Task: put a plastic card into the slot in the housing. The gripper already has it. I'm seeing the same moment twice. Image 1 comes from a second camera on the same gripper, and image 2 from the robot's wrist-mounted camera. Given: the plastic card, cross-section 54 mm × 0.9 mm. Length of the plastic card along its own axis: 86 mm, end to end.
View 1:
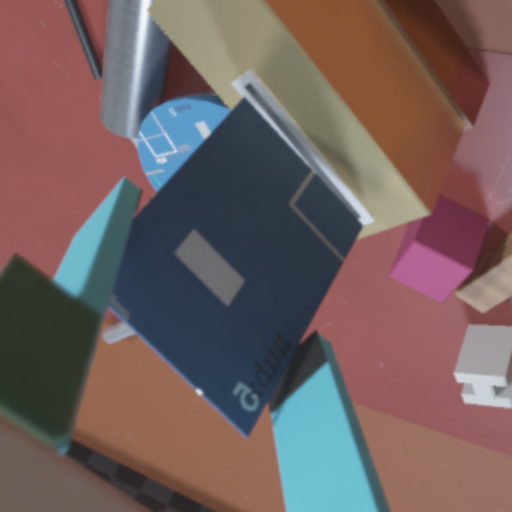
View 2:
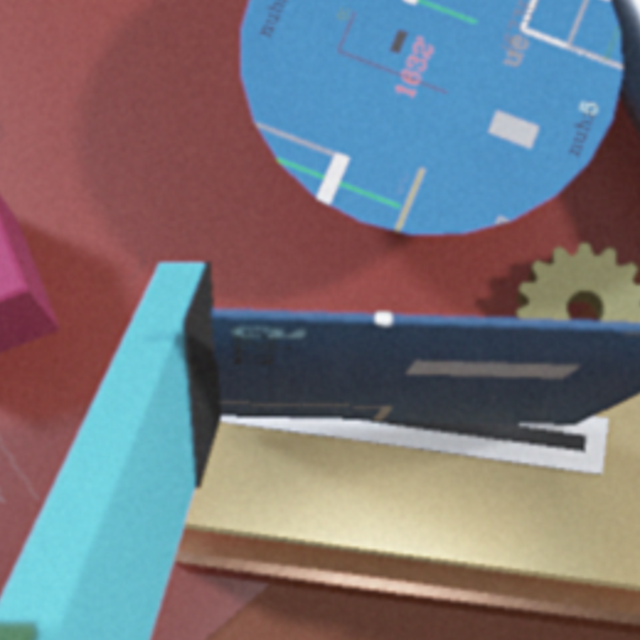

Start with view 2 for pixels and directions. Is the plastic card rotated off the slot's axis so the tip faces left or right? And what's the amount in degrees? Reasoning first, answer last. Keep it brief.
Tip at [400, 418]
50 mm back along its center line: [444, 373]
If it were straight, that would be at [410, 343]
The difference has a component of 34.6 px right
At about 8.36 px/mm, that's 34.6 / 8.36 = 4.1 mm
Its tail end leans asin(4.1 / 50) = 5° that way, so its tip points left
Answer: 5 degrees left
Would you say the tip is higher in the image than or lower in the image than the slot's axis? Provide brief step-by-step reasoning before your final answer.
Tip at [400, 418], slot at [406, 418]
Gap along the axis ≈ 3.4 mm
Pushed straight in, it lands at [400, 422]
Its miss has a component of 4.3 px down in the image
Scale that way ≈ 6.43 px/mm
Offset = 4.3 / 6.43 = 0.7 mm
Answer: lower
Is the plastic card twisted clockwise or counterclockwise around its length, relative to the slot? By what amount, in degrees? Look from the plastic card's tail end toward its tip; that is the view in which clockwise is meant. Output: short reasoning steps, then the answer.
Across its tip, its midline runs from [229, 414] to [566, 422]
Matched to the slot, that would run from [231, 392] to [565, 444]
So it's rolled about 7° counterclockwise
Answer: 7 degrees counterclockwise
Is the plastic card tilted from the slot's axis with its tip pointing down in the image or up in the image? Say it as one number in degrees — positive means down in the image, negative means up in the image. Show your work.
Tip at [400, 418]
50 mm back along its center line: [444, 373]
If it were straight, that would be at [410, 343]
The difference has a component of 28.3 px down in the image
At about 8.17 px/mm, that's 28.3 / 8.17 = 3.5 mm
Its tail end leans asin(3.5 / 50) = 4° that way, so its tip points up in the image
Answer: -4
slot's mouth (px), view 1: [305, 154]
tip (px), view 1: [305, 162]
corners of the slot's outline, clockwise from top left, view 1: [243, 86], [250, 82], [362, 217], [355, 220]
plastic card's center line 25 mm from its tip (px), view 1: [272, 209]
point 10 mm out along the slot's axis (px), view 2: [408, 406]
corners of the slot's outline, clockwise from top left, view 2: [226, 384], [587, 434], [585, 452], [223, 402]
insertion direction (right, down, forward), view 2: [-0.06, 0.23, 0.97]
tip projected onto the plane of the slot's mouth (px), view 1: [309, 155]
